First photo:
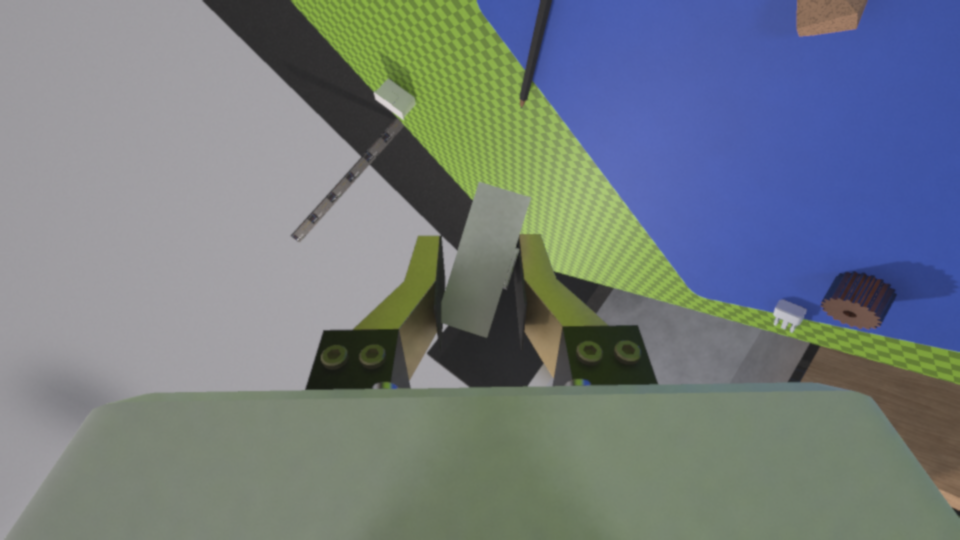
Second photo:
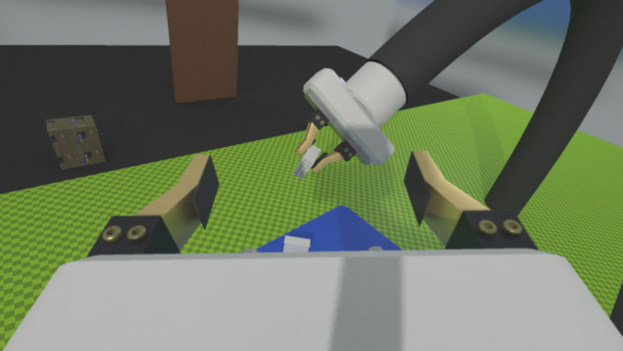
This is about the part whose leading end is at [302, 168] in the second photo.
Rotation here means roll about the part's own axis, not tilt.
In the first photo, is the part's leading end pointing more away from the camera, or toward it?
Away
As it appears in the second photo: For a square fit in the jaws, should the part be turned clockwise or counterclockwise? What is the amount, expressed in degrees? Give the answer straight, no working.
18 deg clockwise
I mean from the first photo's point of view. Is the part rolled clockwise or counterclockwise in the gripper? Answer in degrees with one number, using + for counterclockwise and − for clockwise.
-18
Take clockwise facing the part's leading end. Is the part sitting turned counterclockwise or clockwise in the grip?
Counterclockwise
